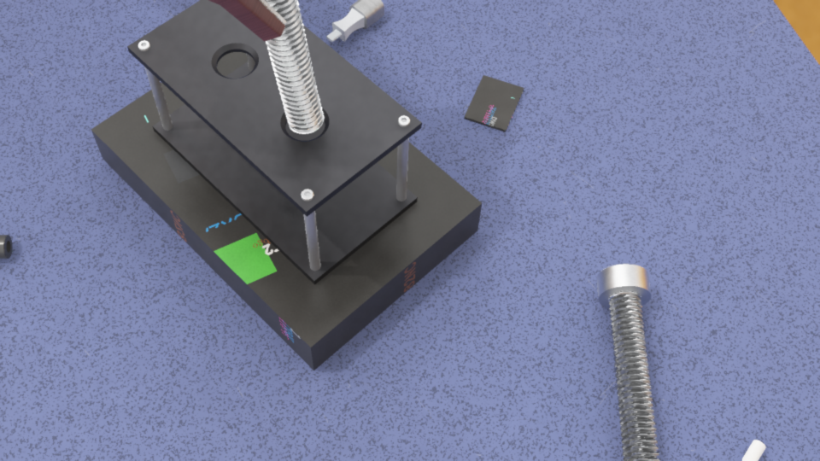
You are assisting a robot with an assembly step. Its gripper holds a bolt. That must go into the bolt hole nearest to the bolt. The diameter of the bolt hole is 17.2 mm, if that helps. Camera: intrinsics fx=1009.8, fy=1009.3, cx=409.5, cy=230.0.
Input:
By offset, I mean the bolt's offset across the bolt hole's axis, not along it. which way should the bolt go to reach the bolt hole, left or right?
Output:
left

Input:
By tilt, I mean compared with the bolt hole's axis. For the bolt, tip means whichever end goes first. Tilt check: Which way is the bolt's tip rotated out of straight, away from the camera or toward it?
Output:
The tip is rotated 6° toward the camera.

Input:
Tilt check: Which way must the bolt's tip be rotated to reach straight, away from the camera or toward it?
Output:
The tip must be rotated 6° away from the camera.

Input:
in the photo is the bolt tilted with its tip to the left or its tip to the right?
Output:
right

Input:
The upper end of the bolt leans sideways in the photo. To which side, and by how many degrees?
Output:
Left, 6°

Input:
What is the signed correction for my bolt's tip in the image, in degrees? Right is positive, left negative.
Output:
-6°

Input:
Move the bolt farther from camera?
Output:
Yes
